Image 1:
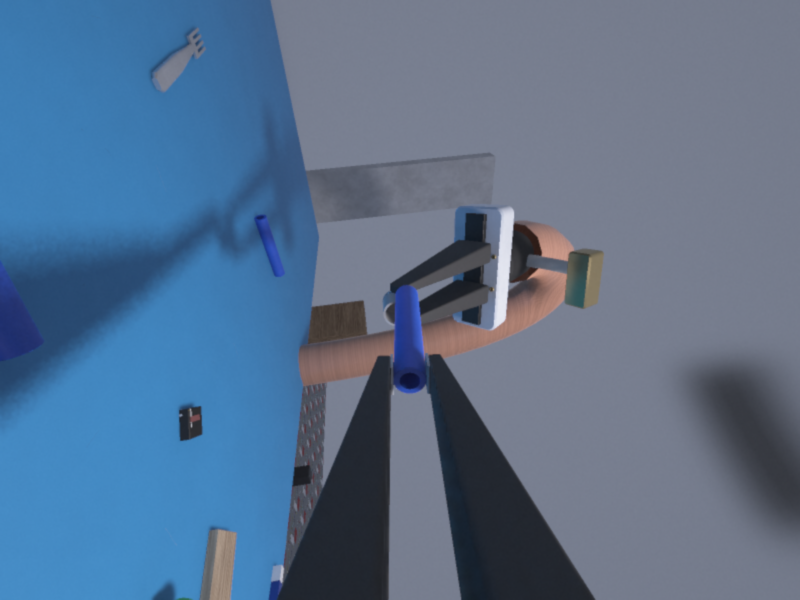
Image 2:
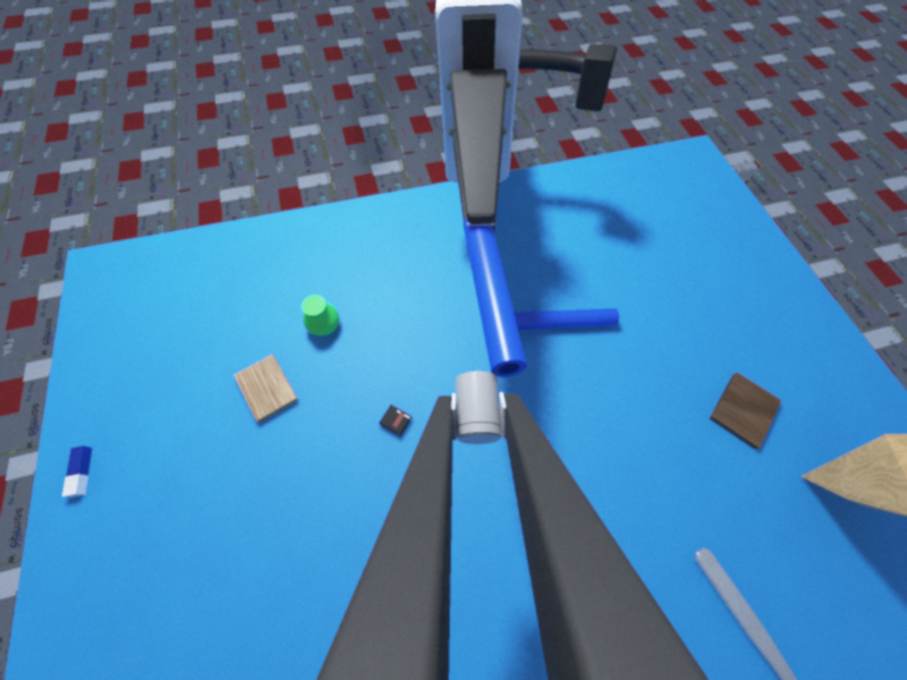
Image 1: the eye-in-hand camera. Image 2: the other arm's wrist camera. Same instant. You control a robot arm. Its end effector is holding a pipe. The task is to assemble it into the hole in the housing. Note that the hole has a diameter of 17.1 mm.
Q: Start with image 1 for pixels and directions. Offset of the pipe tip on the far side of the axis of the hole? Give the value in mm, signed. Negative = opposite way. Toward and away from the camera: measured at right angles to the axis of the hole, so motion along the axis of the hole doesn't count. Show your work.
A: Image 1: tip at [406, 295], hole at [396, 313]
Image 2: tip at [508, 368], hole at [476, 379]
Let g be the gap along the axis, d the offset away from image 1's camera, and s the offset to the right in image 1
s ≈ 10.1 mm
In image 1 it looks -11.9 mm out along the axis: 0.38 g + 0.92 d - 0.05 s = -11.9
In image 2 it looks 4.4 mm out along the axis: 0.92 g + 0.08 d + 0.37 s = 4.4
Solving: g = 1.9 mm, d = -13.2 mm
So: -13.2
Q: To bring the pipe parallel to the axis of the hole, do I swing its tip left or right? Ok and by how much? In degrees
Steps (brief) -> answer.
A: Tip at [406, 295]
50 mm back along its center line: [408, 330]
If it were straight, that would be at [414, 322]
The difference has a component of 7.7 px left
At about 1.66 px/mm, that's 7.7 / 1.66 = 4.6 mm
Its back end leans asin(4.6 / 50) = 5° that way, so its tip points right
So: left, 5°
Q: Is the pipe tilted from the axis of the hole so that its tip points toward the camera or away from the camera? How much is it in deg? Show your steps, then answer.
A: Tip at [406, 295]
50 mm back along its center line: [408, 330]
If it were straight, that would be at [414, 322]
The difference has a component of 6.9 px away from the camera
At about 1.51 px/mm, that's 6.9 / 1.51 = 4.6 mm
Its back end leans asin(4.6 / 50) = 5° that way, so its tip points toward the camera
So: toward, 5°
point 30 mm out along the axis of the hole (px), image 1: [399, 330]
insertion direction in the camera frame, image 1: [-0.07, -0.34, 0.94]
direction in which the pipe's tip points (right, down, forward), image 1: [0.00, -0.44, 0.90]
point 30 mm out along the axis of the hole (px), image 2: [473, 324]
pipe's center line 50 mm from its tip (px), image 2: [490, 285]
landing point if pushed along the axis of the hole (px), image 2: [509, 372]
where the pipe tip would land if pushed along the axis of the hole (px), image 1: [406, 294]
